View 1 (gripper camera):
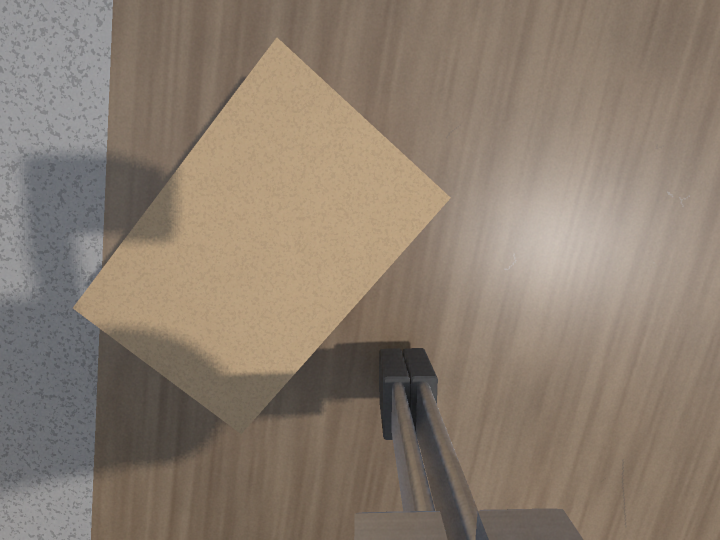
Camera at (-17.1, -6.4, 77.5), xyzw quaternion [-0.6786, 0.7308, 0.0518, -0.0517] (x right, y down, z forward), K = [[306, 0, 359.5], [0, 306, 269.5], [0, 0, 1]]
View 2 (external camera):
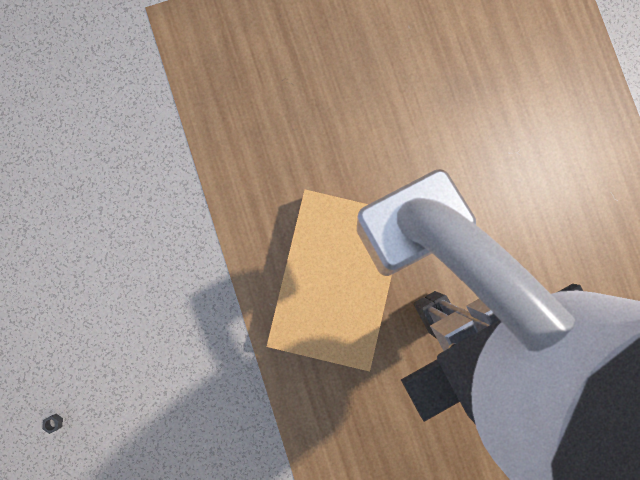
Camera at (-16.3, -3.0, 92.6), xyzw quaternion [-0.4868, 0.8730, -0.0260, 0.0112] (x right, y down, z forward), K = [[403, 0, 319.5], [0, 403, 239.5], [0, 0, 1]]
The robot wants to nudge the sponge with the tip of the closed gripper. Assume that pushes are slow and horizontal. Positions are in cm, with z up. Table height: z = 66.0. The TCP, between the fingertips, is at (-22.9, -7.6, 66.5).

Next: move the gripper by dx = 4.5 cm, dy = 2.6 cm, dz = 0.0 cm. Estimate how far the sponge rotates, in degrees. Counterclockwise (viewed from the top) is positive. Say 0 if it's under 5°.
17

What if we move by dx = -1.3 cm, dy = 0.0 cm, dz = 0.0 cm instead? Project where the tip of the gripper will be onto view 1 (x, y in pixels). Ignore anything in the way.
(403, 407)

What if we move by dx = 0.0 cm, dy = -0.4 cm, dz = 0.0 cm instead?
(411, 375)

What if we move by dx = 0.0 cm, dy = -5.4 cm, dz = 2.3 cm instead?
(588, 398)
